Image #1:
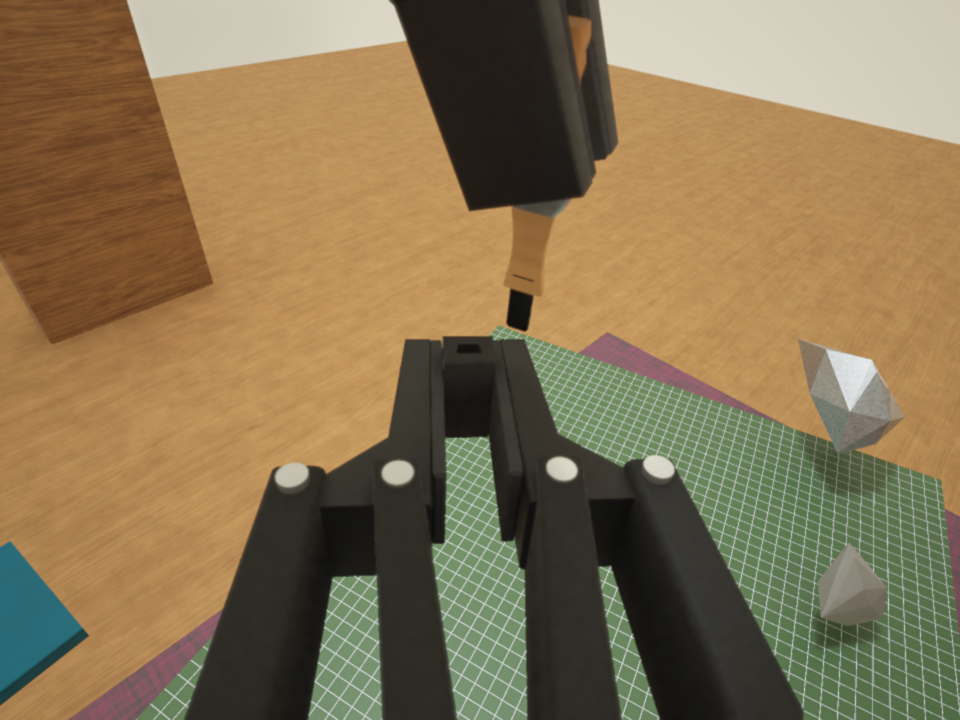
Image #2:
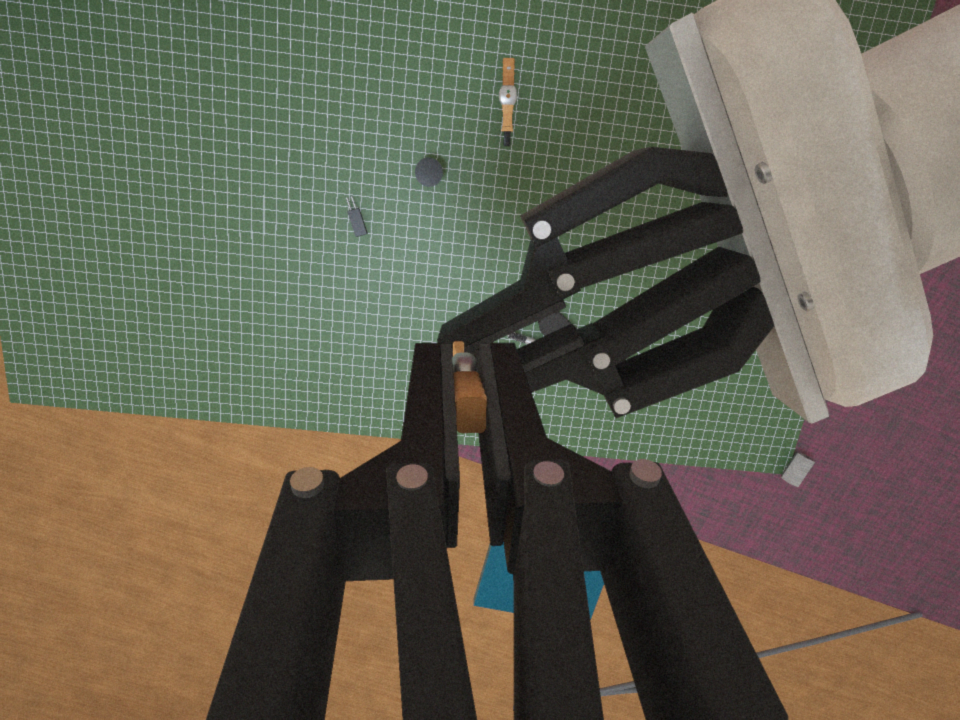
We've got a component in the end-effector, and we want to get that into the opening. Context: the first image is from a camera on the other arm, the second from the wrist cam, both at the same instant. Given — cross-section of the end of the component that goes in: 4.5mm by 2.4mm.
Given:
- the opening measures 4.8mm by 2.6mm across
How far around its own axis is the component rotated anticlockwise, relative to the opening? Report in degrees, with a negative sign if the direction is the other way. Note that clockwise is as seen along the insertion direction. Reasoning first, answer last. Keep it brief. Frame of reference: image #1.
Across its tip, its midline runs from (509, 323) to (526, 329)
Matched to the opening, that would run from (508, 326) to (527, 326)
So it's rolled about 28° clockwise
=> -28
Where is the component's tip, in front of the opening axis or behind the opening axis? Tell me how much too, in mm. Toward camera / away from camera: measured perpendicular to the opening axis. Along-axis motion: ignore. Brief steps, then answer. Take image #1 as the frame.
Image #1: tip at (518, 326), opening at (468, 348)
Image #2: tip at (456, 347), opening at (484, 369)
Let g be the gap along the axis, d the offset away from image #1's camera, and s the offset to the right in image #1
s ≈ 8.9 mm
In image #1 it looks 4.7 mm out along the axis: 0.73 g + 0.68 d - 0.04 s = 4.7
In image #2 it looks -5.0 mm across the axis (right is positive): -1.0 d + 0.03 s = -5.0
Solving: g = 2.0 mm, d = 5.3 mm
=> behind, 5.3 mm
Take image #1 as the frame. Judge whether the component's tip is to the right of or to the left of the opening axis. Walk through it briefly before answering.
Tip at (518, 326), opening at (468, 348)
Gap along the axis ≈ 2.0 mm
Pushed straight in, it lands at (517, 334)
Its miss has a component of 46.5 px to the right
Scale that way ≈ 5.22 px/mm
Offset = 46.5 / 5.22 = 8.9 mm
=> right
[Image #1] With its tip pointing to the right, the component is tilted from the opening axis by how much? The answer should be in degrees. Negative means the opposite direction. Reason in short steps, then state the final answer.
Tip at (518, 326)
20 mm back along its center line: (531, 235)
If it were straight, that would be at (531, 235)
The difference has a component of 0.0 px to the left
At about 5.97 px/mm, that's 0.0 / 5.97 = 0.0 mm
Its back end leans asin(0.0 / 20) = 0° that way
=> 0
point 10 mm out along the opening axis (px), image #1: (471, 306)
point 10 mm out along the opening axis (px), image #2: (488, 380)
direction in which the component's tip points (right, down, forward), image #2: [-0.09, -0.25, 0.96]
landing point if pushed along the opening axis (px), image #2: (456, 345)
